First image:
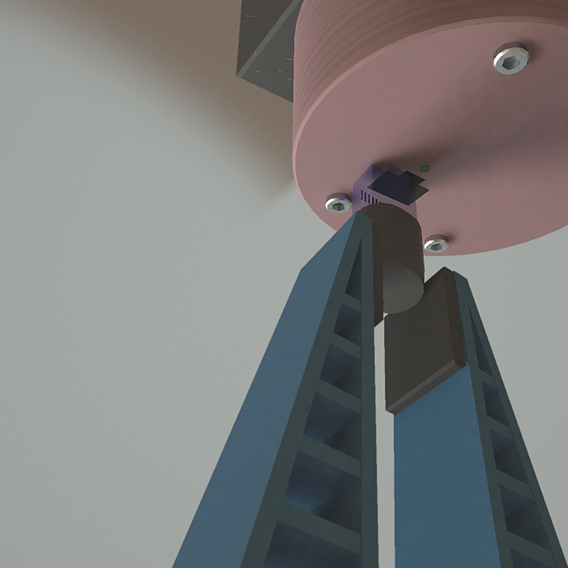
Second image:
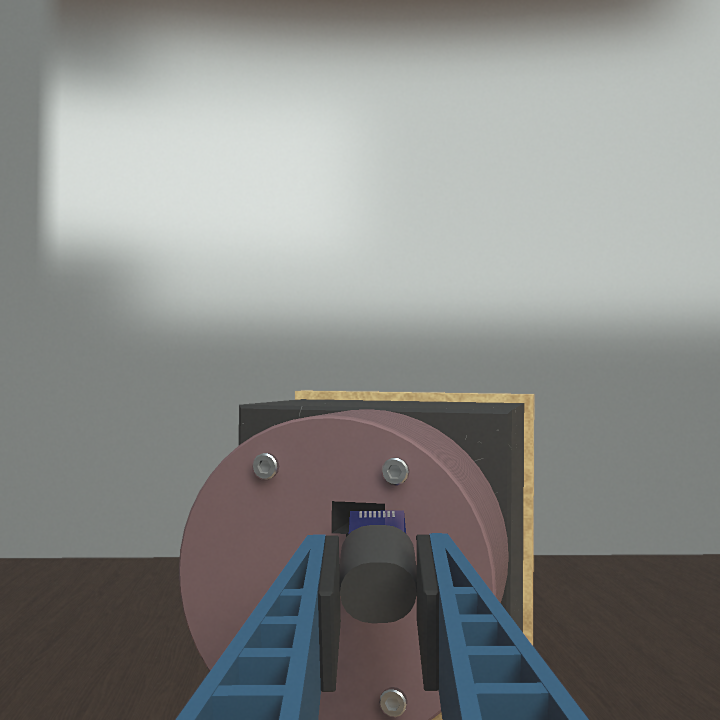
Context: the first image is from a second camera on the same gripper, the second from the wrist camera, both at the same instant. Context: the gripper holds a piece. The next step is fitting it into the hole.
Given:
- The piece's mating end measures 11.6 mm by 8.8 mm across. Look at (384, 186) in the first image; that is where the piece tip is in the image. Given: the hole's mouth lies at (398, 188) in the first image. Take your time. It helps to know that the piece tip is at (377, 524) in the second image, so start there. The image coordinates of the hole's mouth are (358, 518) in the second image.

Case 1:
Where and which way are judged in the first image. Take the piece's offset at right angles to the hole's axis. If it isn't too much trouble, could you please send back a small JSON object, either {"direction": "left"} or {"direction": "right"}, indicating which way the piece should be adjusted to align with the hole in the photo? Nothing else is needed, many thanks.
{"direction": "right"}

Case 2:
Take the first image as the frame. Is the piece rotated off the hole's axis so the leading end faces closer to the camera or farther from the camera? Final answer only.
Farther

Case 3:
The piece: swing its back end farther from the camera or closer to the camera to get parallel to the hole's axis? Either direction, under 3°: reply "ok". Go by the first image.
Farther

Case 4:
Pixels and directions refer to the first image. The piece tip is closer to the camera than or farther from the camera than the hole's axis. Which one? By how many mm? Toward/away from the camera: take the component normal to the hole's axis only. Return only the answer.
3.8 mm closer

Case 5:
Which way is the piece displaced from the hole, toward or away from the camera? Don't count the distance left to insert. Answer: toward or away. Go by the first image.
toward
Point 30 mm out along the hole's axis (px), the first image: (408, 308)
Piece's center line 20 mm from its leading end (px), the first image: (385, 245)
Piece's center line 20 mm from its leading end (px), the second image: (377, 564)
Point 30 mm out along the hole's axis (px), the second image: (318, 544)
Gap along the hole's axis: 2.0 mm
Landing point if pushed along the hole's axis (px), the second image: (379, 523)
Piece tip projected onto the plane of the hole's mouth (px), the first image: (383, 179)

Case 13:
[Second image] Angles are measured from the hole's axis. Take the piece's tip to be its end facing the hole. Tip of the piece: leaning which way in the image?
Left

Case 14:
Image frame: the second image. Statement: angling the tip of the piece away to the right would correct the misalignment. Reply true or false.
true
